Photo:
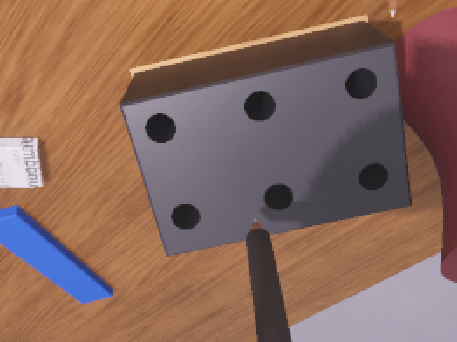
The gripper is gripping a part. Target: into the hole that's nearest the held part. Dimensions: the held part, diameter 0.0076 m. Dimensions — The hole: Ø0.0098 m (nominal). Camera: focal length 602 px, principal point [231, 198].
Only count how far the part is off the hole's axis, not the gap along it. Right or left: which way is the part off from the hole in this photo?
It's off to the left.
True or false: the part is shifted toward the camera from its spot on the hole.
False
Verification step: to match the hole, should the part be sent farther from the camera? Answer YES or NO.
NO
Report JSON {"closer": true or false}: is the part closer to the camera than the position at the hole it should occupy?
{"closer": false}
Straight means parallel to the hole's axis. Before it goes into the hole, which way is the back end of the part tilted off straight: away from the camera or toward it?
The back end is tilted 2.0° toward the camera.
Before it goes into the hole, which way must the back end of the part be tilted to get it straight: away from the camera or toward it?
The back end must be tilted 2.0° away from the camera.
